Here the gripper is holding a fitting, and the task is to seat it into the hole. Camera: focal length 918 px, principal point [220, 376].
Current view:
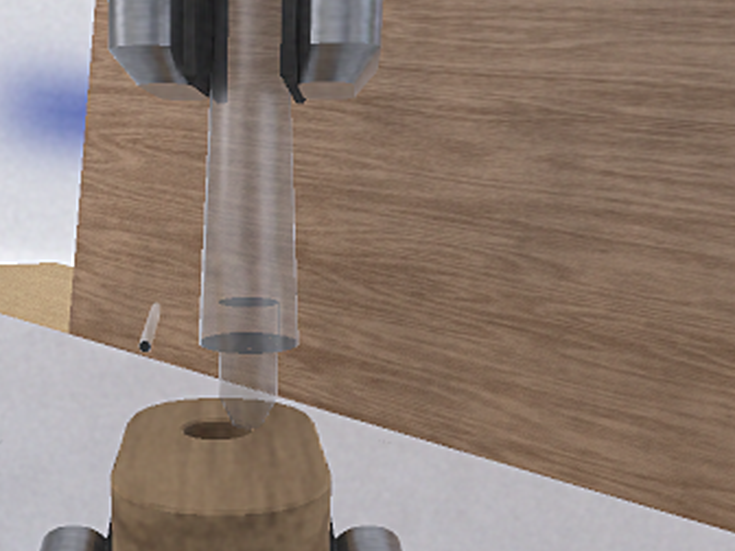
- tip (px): [247, 424]
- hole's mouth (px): [216, 428]
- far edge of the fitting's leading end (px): [247, 420]
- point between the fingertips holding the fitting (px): [250, 92]
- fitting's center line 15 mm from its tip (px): [249, 223]
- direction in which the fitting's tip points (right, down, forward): [0.00, 0.97, 0.25]
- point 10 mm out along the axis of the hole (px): [216, 298]
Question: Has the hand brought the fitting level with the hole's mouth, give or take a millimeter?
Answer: yes
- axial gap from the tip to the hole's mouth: 0.5 mm
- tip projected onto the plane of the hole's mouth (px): [247, 430]
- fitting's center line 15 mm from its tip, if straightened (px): [249, 223]
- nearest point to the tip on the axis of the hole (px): [216, 422]
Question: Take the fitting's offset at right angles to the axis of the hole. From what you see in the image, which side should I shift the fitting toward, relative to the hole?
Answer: The left
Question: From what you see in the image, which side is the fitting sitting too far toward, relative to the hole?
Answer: The right
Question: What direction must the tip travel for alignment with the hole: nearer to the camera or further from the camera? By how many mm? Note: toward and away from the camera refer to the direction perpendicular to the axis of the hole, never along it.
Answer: further, 0.6 mm
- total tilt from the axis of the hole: 0 deg
